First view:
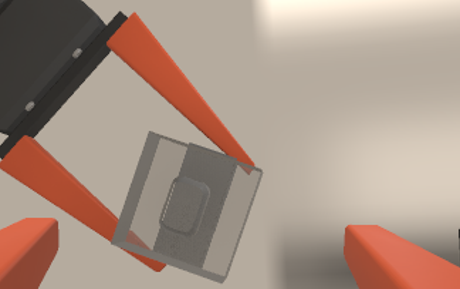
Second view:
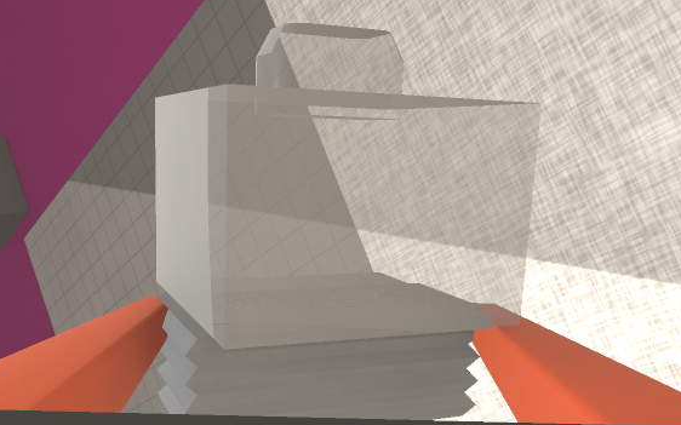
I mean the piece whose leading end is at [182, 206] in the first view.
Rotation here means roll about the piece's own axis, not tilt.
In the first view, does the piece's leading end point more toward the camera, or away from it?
toward
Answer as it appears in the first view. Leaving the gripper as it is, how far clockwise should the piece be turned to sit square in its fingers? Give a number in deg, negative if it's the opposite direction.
23.3
